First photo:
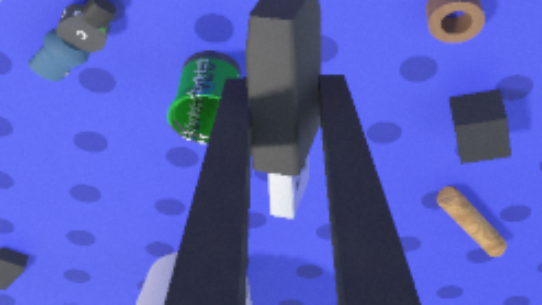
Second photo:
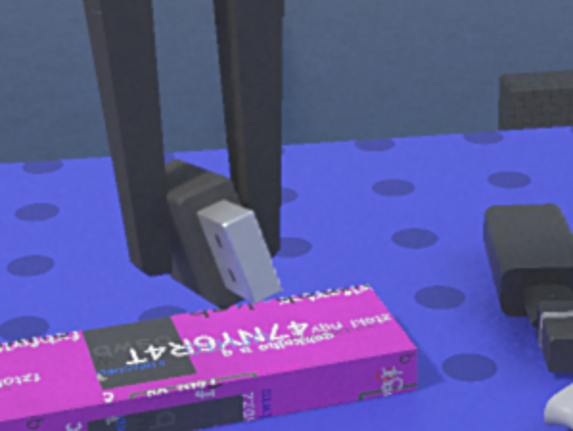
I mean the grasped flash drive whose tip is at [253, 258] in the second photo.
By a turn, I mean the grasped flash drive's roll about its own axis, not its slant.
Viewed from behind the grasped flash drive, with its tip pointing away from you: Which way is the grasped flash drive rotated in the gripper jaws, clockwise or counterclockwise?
clockwise
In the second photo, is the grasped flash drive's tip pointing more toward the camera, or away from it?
toward
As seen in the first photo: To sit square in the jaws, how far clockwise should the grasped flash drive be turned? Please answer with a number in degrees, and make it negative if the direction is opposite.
-17
